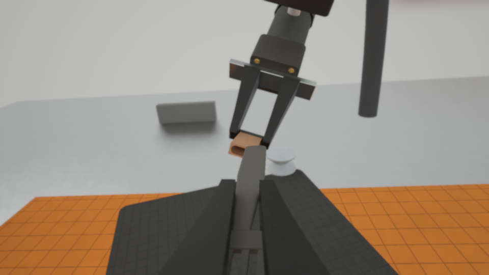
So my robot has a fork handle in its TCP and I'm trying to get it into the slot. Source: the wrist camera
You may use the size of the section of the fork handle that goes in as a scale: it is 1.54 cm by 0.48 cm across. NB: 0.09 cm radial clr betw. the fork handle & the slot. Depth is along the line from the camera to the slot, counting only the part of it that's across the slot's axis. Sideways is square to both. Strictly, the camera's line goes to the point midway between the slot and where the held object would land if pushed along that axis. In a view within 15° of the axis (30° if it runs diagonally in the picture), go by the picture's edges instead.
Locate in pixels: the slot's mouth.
(241, 151)
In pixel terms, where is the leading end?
(256, 147)
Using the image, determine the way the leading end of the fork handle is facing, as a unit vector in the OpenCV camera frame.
[0.09, -0.25, 0.96]
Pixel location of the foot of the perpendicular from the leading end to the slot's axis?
(241, 152)
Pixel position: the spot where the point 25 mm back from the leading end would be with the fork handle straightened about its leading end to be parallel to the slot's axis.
(250, 157)
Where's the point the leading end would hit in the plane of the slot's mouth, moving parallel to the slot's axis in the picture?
(256, 147)
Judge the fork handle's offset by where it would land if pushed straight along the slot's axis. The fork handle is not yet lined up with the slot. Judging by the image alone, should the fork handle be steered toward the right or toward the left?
Toward the left
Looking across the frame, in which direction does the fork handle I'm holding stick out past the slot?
To the right.
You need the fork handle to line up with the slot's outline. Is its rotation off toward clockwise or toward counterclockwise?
It's off toward counterclockwise.
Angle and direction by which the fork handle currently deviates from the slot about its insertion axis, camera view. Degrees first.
18° counterclockwise
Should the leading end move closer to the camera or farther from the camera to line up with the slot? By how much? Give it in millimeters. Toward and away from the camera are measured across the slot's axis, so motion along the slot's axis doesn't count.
9 mm farther
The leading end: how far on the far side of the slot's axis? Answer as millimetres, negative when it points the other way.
-9
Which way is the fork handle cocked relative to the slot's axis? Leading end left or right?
left
